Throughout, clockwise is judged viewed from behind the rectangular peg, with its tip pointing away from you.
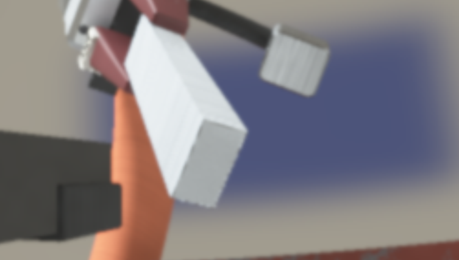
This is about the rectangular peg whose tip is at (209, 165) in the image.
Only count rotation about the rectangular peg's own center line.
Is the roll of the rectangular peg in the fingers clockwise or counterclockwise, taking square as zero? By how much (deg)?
Clockwise, 2 degrees
